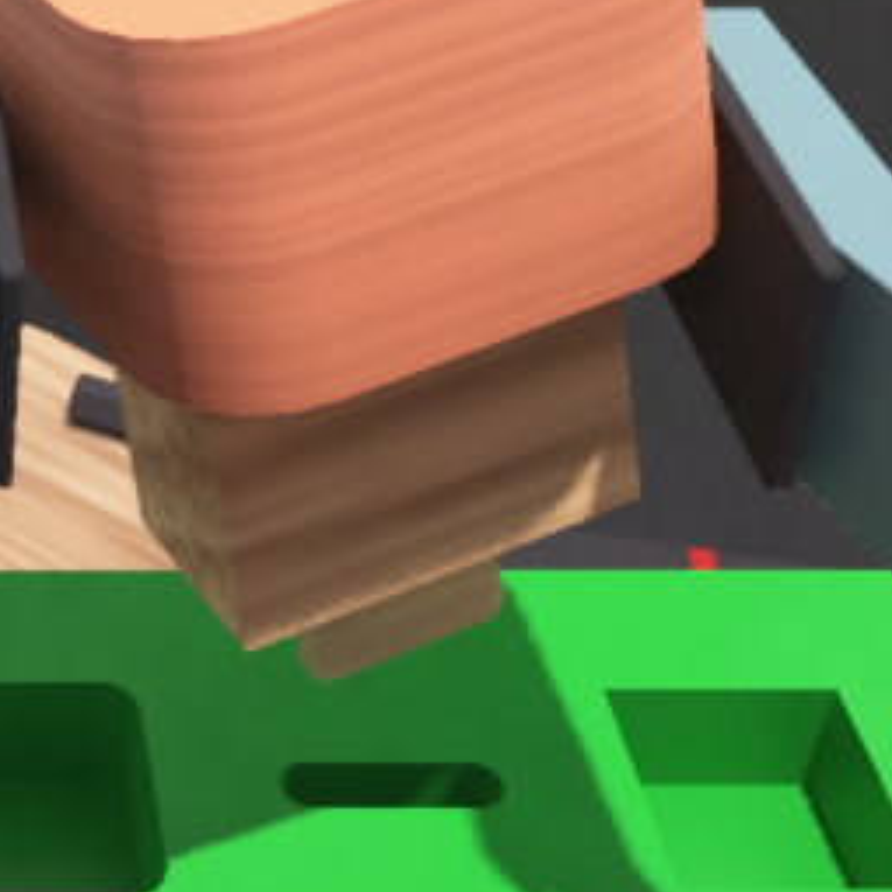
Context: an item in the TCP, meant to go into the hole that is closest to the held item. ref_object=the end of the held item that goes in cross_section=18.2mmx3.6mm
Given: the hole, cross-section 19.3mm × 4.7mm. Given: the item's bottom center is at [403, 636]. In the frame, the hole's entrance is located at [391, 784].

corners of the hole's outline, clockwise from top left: [276, 762], [494, 762], [509, 807], [286, 807]
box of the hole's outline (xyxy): [276, 762, 509, 807]
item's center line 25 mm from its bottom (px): [366, 378]
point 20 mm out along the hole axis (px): [420, 615]
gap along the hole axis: 19.6 mm
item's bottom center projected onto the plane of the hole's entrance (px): [376, 802]
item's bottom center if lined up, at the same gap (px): [419, 618]
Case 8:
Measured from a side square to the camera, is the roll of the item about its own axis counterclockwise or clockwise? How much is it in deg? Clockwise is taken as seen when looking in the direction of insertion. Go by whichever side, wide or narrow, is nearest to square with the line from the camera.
26° counterclockwise
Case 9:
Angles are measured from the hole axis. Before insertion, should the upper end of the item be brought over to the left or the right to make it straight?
right
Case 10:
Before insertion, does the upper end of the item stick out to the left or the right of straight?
left
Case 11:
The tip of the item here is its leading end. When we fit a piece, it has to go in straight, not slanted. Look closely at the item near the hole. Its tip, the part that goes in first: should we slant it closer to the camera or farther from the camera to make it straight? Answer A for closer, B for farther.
B
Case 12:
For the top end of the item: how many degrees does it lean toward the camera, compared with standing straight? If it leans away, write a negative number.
-4°
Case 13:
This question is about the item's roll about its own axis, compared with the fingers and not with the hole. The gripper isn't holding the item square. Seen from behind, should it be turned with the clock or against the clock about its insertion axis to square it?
It should be turned with the clock.
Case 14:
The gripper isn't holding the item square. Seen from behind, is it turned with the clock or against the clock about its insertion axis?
It's turned against the clock.
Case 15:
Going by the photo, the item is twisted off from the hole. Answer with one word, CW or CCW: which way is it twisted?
CCW
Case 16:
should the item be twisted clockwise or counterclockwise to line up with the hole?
clockwise
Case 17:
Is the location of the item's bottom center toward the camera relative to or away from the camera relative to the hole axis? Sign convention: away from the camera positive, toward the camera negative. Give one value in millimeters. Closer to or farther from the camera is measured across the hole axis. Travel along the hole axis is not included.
-2.4
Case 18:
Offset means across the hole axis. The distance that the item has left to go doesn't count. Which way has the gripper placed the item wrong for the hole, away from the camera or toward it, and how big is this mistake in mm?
Toward the camera, 2.4 mm.
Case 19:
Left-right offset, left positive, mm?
1.0 mm
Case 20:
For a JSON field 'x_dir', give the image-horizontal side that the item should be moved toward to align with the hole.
right
